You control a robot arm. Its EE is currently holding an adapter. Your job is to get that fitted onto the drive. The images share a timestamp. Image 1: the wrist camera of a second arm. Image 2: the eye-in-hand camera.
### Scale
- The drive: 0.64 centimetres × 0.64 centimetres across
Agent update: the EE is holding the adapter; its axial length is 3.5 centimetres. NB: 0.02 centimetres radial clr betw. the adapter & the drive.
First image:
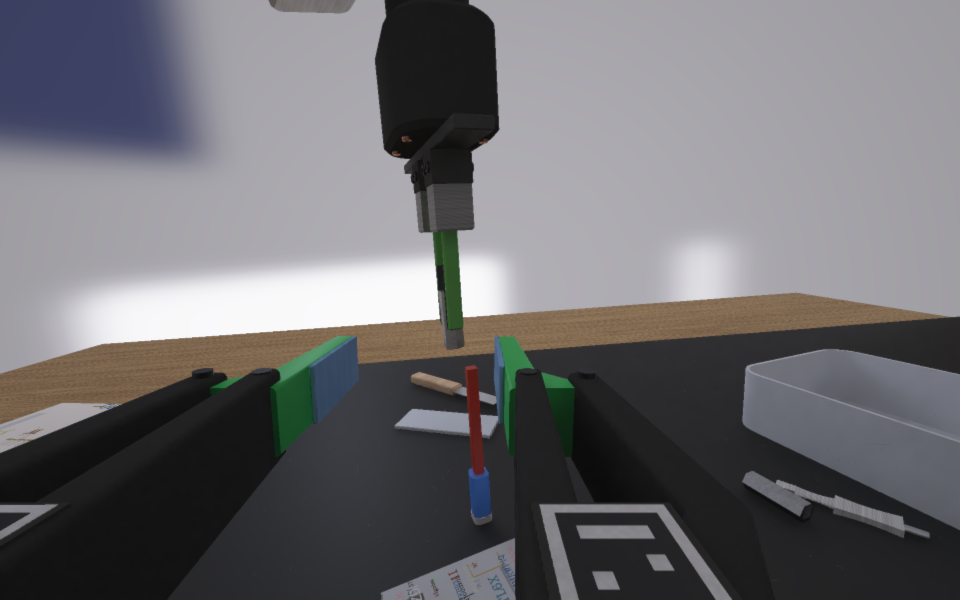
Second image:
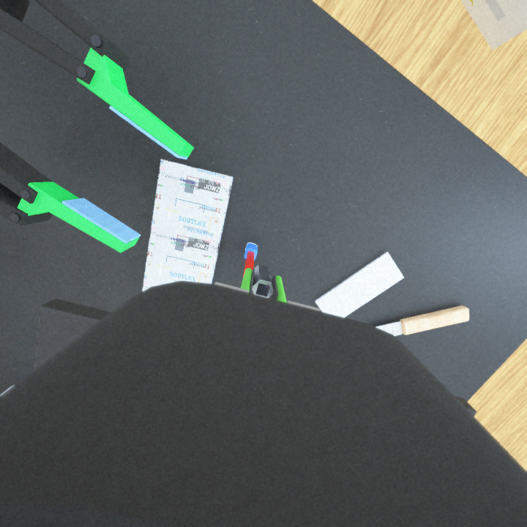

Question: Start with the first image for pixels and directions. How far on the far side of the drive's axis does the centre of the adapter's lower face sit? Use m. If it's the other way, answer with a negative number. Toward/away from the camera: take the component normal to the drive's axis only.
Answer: 0.0051
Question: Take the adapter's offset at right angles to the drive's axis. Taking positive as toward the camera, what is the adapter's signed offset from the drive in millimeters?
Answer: -5.1 mm
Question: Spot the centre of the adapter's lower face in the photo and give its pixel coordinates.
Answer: (454, 346)
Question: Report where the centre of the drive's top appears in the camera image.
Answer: (471, 367)
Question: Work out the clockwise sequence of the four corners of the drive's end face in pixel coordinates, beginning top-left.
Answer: (464, 366), (474, 365), (477, 368), (467, 370)
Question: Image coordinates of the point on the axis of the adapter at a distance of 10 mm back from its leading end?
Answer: (452, 331)
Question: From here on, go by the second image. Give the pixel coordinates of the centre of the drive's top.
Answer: (248, 274)
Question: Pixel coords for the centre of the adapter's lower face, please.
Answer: (260, 273)
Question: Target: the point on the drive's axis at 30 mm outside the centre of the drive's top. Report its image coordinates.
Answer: (246, 288)
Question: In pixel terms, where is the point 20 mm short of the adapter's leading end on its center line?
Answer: (261, 281)
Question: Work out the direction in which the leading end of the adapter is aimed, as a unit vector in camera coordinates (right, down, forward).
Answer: [-0.05, -0.22, 0.97]
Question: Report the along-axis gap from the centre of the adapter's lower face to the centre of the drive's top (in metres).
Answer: 0.0126
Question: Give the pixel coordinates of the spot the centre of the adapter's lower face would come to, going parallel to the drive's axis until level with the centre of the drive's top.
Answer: (260, 268)
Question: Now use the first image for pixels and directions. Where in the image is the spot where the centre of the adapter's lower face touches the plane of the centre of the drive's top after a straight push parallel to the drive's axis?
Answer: (456, 366)
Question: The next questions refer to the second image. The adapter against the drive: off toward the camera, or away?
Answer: toward the camera
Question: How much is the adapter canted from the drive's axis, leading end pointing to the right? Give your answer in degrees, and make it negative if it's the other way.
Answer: -1
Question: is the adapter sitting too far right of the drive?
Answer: yes
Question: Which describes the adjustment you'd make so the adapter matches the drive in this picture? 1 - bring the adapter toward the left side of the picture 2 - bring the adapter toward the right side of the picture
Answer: 1
